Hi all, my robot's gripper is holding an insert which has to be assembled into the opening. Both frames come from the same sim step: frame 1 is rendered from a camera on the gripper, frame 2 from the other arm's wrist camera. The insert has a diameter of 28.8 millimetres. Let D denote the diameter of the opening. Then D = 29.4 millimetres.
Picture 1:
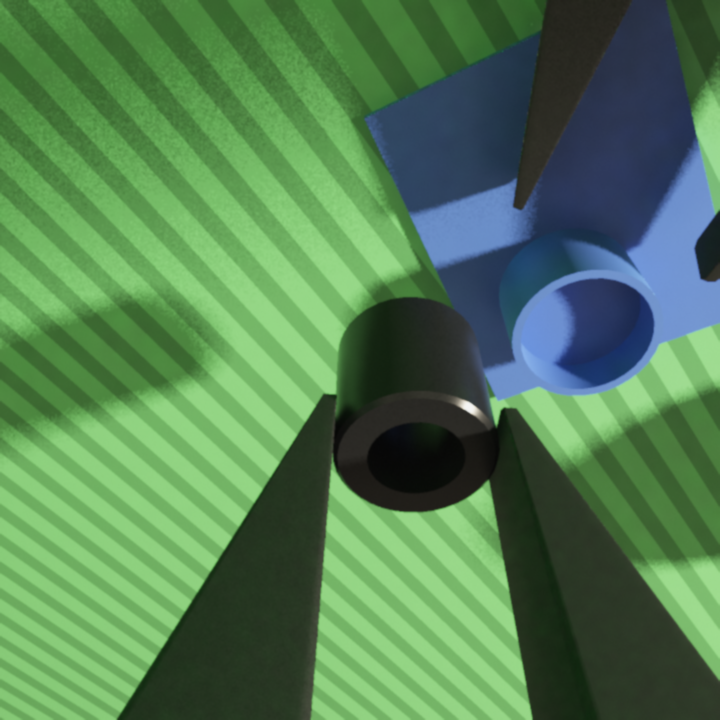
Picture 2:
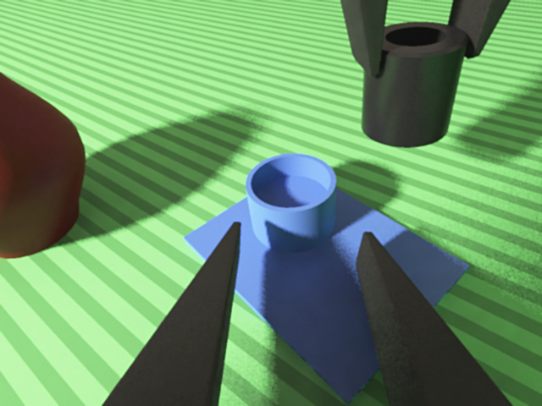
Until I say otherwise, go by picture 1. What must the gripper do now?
Swing the insert's back end 3° towards the camera, pivoting on its leading end. Move the insert 37.6 mm right and 16.6 mm away from the camera. Then guide it straight in.
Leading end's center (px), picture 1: (407, 356)
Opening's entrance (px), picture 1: (587, 336)
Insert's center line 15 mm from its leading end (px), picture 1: (411, 403)
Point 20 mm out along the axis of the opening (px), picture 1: (610, 388)
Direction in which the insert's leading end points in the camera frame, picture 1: [0.01, -0.59, 0.81]
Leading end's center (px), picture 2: (403, 124)
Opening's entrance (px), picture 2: (290, 180)
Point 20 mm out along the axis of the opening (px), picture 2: (287, 134)
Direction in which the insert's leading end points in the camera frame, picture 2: [0.12, 0.75, 0.65]
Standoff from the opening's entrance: 15.4 mm
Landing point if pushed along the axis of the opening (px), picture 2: (397, 160)
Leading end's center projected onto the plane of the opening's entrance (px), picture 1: (405, 318)
